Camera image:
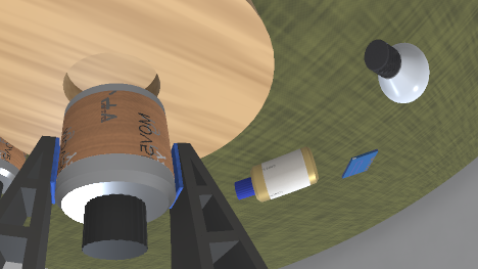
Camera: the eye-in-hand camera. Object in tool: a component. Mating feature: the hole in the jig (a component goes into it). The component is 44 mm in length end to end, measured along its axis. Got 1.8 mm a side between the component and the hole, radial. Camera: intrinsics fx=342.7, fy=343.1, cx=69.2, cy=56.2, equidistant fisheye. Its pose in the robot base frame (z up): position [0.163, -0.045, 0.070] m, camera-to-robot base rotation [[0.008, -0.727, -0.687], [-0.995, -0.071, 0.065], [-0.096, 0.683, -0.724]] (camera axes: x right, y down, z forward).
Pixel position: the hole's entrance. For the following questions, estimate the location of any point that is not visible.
(111, 88)
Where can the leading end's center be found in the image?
(114, 115)
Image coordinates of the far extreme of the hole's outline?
(111, 117)
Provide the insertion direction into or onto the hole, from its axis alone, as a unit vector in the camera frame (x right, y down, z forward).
[0.10, -0.68, 0.72]
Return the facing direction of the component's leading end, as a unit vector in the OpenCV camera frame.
[0.08, -0.63, 0.77]
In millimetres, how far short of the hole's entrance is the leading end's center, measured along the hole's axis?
16.6 mm
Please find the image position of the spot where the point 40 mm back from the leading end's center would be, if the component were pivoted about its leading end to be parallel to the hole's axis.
(110, 238)
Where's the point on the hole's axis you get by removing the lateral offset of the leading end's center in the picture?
(110, 126)
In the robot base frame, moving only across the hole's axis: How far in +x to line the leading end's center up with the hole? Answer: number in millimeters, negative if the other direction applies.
-6.1
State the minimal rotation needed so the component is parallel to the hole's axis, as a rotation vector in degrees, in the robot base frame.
[-1, -4, 0]
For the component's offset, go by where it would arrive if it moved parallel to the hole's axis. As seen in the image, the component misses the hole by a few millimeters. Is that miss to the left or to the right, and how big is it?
To the right, 1.2 mm
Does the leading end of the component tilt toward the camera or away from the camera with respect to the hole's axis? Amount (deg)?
away, 4°
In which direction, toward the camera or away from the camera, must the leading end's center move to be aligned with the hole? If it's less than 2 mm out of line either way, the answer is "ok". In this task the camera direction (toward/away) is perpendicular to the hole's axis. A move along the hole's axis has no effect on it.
away
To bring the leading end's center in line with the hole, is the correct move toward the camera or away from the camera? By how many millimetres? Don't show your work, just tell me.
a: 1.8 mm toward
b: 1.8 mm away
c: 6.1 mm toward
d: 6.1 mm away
d
